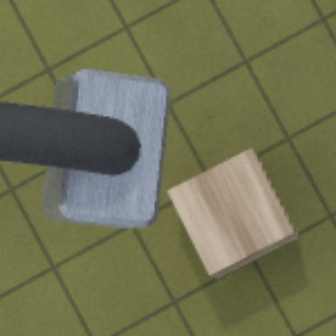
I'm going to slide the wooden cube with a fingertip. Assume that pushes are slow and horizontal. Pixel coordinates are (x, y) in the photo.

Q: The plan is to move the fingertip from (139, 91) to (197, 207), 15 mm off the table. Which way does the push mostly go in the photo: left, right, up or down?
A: down

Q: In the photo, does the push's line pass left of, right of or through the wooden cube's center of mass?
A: Left of it

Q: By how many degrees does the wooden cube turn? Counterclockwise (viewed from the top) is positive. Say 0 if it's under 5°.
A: 30
